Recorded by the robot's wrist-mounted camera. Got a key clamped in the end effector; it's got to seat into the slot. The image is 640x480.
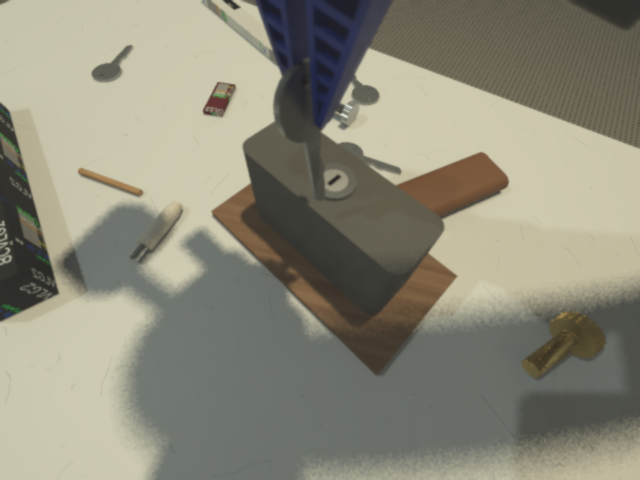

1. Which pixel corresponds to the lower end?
[321, 198]
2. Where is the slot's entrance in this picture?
[334, 180]
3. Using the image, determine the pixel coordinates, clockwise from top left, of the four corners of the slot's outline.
[326, 183], [338, 174], [341, 176], [330, 186]
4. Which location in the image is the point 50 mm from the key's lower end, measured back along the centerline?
[303, 83]
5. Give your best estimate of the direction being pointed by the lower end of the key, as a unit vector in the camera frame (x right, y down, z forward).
[0.11, 0.60, 0.79]
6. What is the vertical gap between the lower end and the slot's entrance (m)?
0.0103 m
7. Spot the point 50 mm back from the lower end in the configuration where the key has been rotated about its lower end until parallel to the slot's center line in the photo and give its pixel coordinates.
[329, 95]
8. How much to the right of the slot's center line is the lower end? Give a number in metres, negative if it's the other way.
-0.0047
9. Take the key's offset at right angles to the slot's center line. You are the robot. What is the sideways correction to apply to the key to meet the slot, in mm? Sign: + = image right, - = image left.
+4.7 mm
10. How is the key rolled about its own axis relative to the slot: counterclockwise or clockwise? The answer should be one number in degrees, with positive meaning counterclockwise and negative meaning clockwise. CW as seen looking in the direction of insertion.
0
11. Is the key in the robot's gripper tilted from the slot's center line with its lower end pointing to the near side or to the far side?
Near side
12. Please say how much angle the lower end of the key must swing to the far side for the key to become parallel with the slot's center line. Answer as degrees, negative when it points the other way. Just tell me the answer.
6
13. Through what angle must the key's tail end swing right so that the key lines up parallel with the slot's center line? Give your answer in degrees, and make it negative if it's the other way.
9
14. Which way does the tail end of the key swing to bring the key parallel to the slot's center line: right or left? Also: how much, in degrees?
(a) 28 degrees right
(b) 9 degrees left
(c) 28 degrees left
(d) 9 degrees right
d
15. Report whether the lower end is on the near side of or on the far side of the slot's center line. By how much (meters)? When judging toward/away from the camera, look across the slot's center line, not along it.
Near side, 0.0192 m
